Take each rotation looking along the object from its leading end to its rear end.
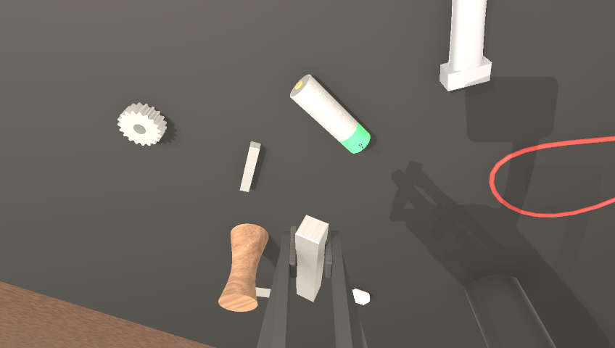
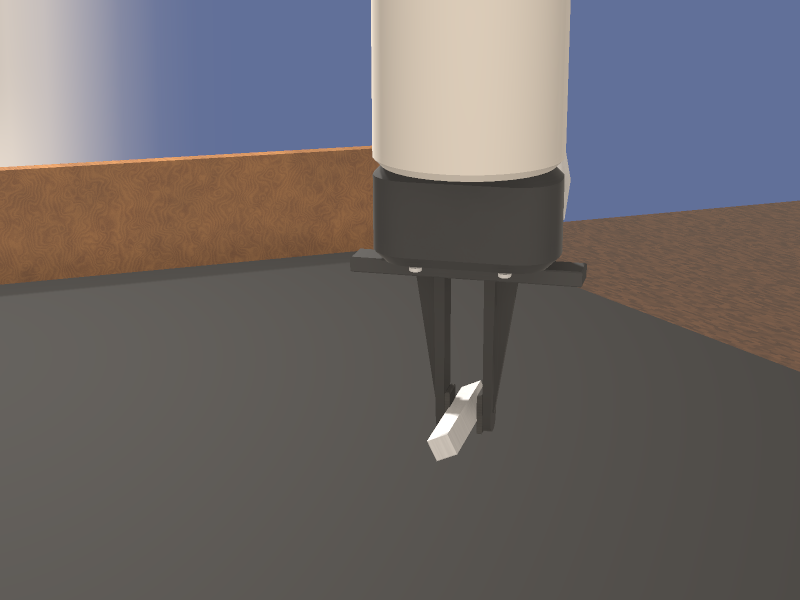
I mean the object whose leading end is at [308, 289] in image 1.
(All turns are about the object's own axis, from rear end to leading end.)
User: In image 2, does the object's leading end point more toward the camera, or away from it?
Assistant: toward
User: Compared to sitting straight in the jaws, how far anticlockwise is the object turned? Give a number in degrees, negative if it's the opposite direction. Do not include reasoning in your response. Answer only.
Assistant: 25
